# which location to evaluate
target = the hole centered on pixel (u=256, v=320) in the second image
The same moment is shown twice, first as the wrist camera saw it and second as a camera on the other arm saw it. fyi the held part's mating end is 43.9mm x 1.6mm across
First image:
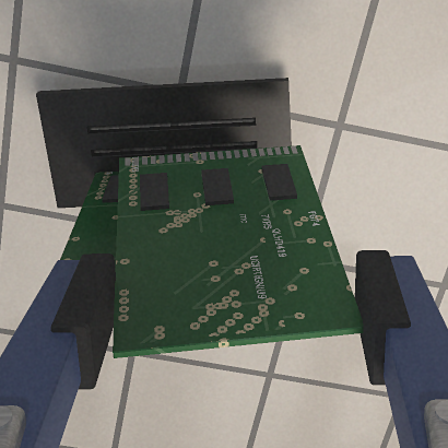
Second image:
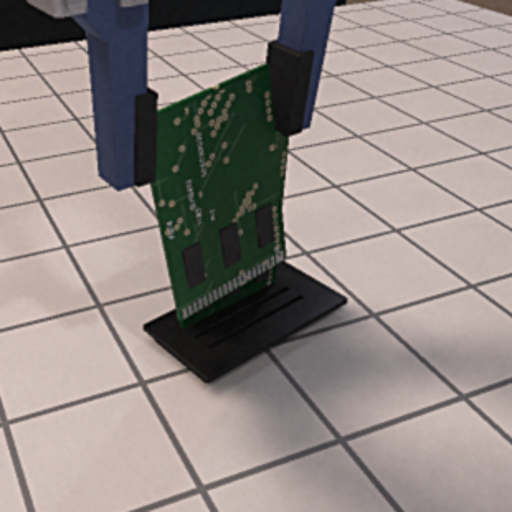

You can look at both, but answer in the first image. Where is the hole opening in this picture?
(171, 126)

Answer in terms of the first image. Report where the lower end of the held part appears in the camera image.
(211, 154)

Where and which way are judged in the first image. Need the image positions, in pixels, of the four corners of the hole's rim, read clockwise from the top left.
(87, 127), (254, 118), (255, 124), (88, 133)

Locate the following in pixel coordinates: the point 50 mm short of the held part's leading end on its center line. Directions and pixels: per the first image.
(232, 285)

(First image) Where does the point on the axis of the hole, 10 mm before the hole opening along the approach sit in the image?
(167, 141)

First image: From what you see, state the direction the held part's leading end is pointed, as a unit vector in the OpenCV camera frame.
[-0.15, -0.51, 0.85]

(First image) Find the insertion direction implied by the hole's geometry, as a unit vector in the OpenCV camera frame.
[-0.02, -0.43, 0.90]

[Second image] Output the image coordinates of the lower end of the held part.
(234, 287)

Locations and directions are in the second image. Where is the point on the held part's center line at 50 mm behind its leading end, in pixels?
(213, 143)

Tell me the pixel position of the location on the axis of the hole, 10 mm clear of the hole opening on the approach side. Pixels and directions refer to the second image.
(258, 297)

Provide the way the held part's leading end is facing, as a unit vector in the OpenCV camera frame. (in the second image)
[0.18, 0.82, 0.54]

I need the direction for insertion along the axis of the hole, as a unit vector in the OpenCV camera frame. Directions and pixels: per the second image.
[0.02, 0.83, 0.56]

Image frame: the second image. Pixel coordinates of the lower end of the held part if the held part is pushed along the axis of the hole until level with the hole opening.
(231, 334)

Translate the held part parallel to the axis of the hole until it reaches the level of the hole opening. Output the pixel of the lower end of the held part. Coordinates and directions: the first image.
(215, 124)

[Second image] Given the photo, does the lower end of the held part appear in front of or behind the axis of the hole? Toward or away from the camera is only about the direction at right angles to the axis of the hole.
in front

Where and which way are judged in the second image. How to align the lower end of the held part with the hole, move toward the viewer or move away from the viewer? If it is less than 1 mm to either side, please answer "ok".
away

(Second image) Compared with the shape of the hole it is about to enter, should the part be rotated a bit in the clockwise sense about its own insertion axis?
No

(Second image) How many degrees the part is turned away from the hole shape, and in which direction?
3° clockwise

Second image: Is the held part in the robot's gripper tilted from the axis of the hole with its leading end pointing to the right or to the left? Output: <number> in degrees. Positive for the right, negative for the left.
9

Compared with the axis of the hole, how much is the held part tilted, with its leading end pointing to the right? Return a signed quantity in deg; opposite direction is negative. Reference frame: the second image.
9
